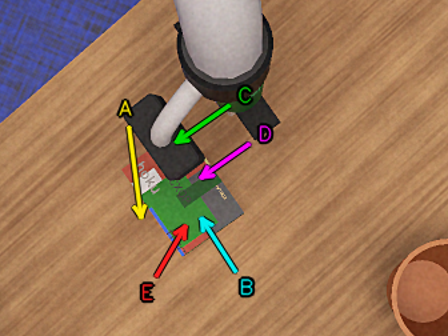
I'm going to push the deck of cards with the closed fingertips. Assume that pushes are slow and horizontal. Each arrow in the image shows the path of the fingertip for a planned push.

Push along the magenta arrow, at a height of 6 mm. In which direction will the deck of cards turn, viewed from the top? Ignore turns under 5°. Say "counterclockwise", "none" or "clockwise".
none

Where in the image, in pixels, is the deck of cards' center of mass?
[183, 191]

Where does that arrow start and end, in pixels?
From [248, 144] to [201, 177]
